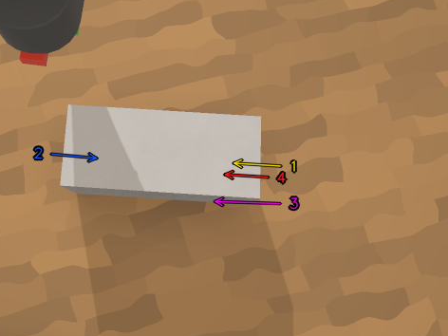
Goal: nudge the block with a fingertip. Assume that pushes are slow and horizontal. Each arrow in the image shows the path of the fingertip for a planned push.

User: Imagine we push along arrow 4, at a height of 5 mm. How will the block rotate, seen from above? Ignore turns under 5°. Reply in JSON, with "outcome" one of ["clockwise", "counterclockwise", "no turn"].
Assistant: {"outcome": "no turn"}
